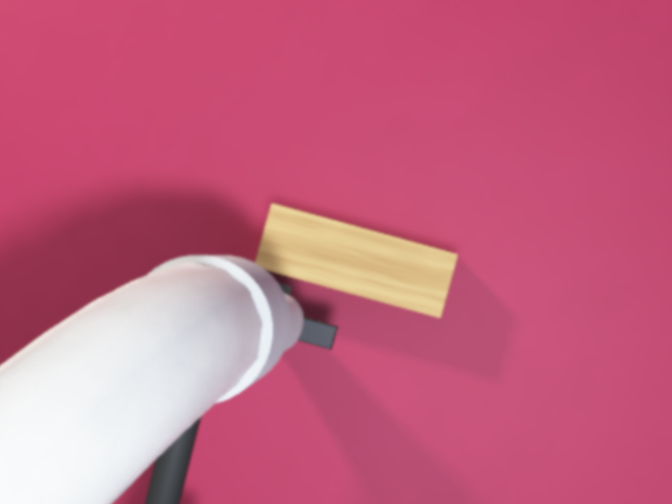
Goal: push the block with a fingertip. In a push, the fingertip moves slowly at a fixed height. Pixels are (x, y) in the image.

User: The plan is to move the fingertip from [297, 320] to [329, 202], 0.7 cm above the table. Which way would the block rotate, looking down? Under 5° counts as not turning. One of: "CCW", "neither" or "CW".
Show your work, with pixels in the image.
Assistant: In the image, it goes mostly up.
The center of mass is at [357, 260].
The push's line passes left of the center of mass.
Pushing up, left of the center of mass, turns it clockwise.
Answer: CW
